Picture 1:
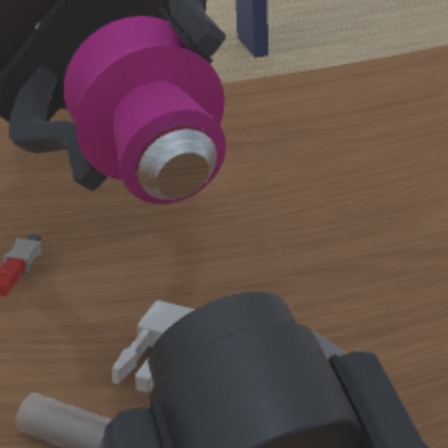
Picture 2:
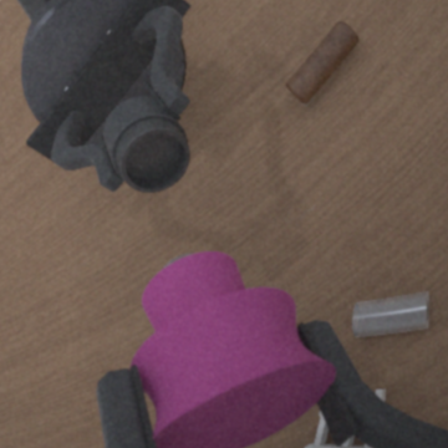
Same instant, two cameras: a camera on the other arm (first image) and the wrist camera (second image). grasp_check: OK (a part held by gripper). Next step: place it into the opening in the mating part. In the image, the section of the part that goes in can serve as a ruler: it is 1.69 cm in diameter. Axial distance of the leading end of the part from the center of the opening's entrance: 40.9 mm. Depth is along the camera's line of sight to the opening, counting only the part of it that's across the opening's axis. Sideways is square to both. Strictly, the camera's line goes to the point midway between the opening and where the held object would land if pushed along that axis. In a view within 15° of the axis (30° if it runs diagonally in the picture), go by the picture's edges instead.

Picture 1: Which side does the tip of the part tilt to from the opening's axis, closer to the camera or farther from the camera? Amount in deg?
6° closer
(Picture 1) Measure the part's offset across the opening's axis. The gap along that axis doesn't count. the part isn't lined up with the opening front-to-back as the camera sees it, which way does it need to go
forward, toward the camera
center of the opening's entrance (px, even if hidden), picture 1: (219, 339)
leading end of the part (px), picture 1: (183, 175)
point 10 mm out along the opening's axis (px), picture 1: (199, 291)
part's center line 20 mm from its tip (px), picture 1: (156, 125)
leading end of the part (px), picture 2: (182, 269)
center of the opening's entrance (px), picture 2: (156, 162)
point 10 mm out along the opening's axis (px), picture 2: (164, 178)
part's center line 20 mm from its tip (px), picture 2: (210, 334)
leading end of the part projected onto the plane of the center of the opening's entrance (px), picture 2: (146, 184)
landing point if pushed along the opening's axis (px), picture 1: (260, 337)
